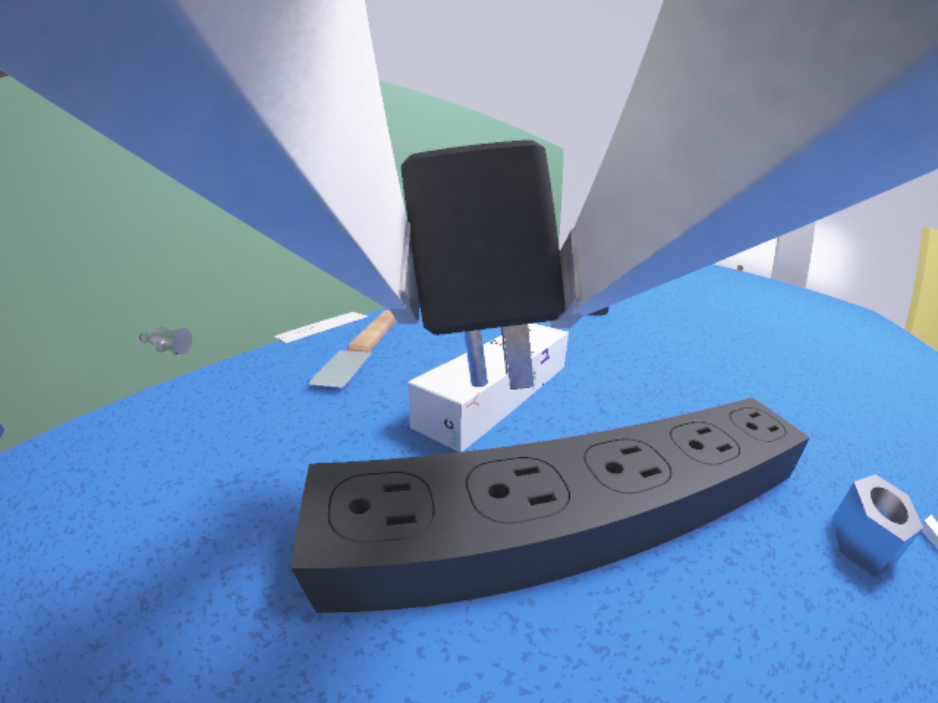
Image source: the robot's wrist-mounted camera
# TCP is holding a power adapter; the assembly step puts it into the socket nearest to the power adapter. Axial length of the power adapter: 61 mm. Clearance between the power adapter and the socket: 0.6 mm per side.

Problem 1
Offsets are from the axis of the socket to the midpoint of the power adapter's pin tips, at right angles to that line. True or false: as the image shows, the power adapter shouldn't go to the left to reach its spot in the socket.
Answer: True
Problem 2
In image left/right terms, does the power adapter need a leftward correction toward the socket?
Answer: No
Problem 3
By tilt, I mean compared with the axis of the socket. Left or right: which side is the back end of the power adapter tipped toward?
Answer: Left
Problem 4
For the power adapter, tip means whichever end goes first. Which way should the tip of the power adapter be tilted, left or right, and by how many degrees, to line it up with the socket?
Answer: Left, 10 degrees
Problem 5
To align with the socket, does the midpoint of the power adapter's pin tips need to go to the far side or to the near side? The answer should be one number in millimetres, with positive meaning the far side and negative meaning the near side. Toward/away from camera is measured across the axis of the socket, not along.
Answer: -11.3
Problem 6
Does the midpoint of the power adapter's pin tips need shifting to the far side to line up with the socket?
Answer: No
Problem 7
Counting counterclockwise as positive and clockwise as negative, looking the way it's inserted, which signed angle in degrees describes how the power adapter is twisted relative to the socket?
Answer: -13°
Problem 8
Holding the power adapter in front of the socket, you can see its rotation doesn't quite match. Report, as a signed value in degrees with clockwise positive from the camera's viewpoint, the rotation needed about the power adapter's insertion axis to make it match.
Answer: -13 degrees
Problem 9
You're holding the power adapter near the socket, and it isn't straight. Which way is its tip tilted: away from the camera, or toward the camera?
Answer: toward
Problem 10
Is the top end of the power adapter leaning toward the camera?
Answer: No
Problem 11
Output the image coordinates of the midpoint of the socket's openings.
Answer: (517, 487)
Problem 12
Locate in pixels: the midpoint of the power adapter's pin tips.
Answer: (500, 382)
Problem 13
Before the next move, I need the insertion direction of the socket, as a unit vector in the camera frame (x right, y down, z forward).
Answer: [-0.03, 0.92, 0.38]
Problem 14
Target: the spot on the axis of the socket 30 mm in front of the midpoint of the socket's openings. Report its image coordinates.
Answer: (529, 398)
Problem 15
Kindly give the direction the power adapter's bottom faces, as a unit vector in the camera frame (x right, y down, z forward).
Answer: [0.13, 0.96, 0.24]
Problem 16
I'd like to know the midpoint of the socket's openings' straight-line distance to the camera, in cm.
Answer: 10.9 cm
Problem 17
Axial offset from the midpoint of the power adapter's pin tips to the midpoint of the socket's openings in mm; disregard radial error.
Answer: 27.9 mm
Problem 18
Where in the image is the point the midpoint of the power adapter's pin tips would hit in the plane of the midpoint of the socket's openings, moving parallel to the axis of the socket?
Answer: (494, 460)
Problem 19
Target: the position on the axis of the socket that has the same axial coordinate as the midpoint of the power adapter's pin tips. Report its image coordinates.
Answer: (528, 405)
